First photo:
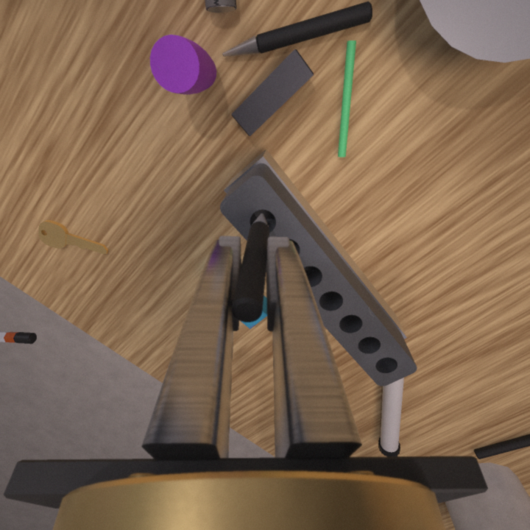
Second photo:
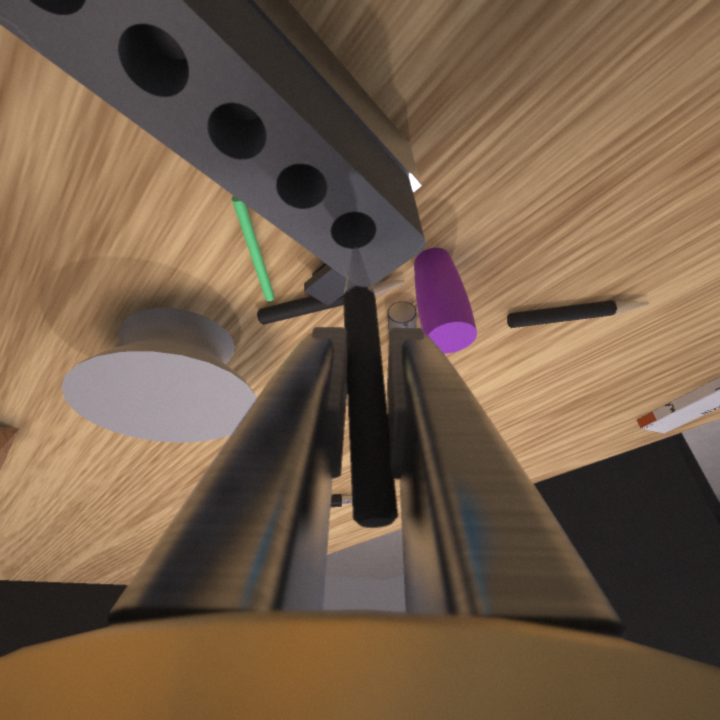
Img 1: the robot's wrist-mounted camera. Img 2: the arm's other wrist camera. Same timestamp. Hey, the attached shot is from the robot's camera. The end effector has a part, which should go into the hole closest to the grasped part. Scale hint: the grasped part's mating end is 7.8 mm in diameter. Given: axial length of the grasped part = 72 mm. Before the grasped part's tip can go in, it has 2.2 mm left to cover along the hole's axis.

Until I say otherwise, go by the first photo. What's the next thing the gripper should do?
Shift the part 4.1 mm to the far side. Then guide it straight in.
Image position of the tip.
[262, 214]
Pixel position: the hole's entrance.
[262, 222]
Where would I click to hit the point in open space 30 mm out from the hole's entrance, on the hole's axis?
[257, 249]
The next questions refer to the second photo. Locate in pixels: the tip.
[355, 249]
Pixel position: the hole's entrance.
[353, 231]
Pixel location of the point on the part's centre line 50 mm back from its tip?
[367, 412]
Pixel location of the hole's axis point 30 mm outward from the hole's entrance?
[362, 317]
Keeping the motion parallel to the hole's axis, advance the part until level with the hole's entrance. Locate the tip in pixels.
[355, 243]
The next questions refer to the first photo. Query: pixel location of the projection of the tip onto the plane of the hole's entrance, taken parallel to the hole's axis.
[262, 213]
